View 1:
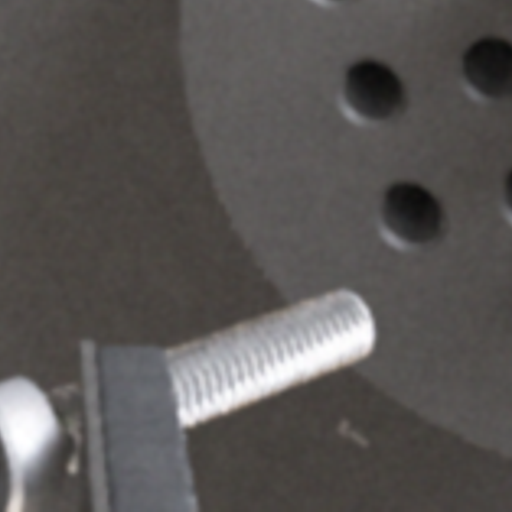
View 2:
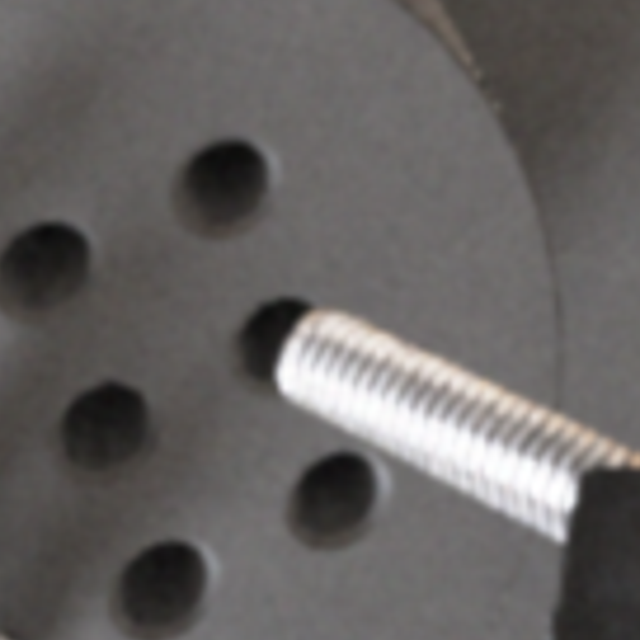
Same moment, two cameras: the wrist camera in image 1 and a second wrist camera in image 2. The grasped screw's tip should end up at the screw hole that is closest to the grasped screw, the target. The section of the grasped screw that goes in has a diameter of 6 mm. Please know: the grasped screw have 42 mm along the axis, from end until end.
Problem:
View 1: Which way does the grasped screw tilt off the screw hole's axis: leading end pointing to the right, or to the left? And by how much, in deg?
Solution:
34° right
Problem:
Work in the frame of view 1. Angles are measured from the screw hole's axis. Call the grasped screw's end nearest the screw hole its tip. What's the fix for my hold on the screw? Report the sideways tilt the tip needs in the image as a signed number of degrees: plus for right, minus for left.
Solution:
-34°
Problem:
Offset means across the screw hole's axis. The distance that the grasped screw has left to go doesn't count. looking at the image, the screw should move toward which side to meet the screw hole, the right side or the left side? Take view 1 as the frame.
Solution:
the right side
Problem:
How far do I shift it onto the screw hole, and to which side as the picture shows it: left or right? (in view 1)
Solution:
3 mm to the right
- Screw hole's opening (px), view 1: (410, 215)
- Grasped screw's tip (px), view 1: (351, 322)
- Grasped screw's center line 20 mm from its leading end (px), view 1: (191, 382)
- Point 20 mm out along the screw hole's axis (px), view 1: (390, 302)
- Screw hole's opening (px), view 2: (226, 186)
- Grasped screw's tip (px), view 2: (312, 352)
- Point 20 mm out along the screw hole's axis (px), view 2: (255, 314)
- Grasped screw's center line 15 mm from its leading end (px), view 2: (480, 437)
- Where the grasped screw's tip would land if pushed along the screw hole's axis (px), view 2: (266, 183)
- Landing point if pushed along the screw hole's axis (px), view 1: (382, 209)
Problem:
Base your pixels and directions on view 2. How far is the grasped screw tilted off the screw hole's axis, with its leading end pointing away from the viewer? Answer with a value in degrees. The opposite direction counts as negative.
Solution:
-11
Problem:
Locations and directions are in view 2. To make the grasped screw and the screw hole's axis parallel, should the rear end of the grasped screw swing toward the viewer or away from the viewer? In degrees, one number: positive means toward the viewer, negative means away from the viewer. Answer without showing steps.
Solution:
11
